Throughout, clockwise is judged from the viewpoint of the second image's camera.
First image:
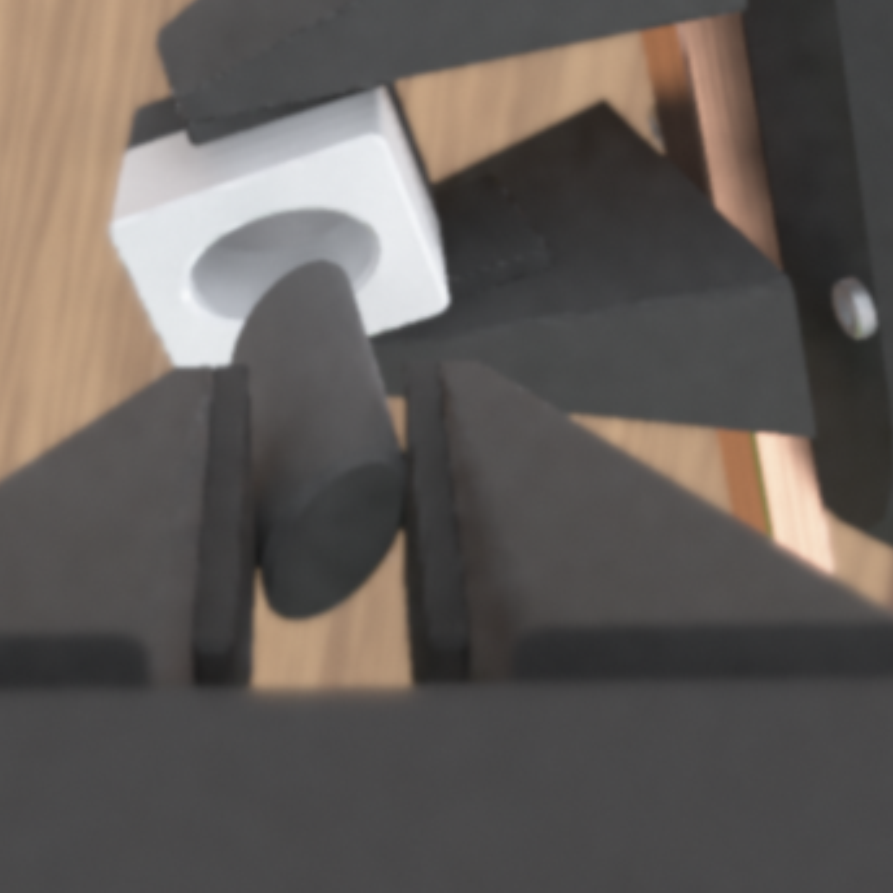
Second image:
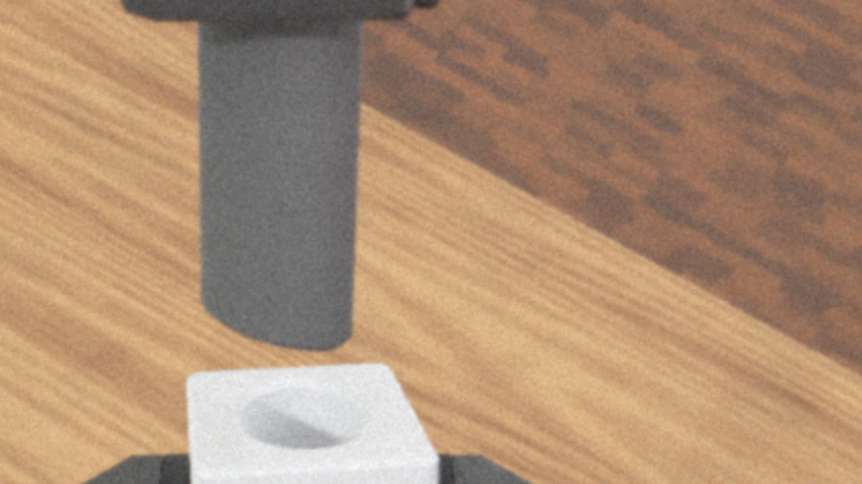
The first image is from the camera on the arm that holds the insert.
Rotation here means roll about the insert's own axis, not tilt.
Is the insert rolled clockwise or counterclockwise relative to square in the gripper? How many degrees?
clockwise, 30°
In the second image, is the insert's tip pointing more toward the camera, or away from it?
away
